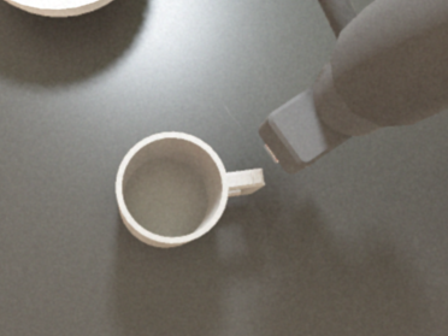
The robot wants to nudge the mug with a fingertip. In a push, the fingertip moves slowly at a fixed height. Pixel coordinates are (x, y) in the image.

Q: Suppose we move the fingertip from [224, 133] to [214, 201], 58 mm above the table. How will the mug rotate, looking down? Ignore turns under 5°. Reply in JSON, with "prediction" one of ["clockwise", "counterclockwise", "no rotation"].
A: {"prediction": "clockwise"}
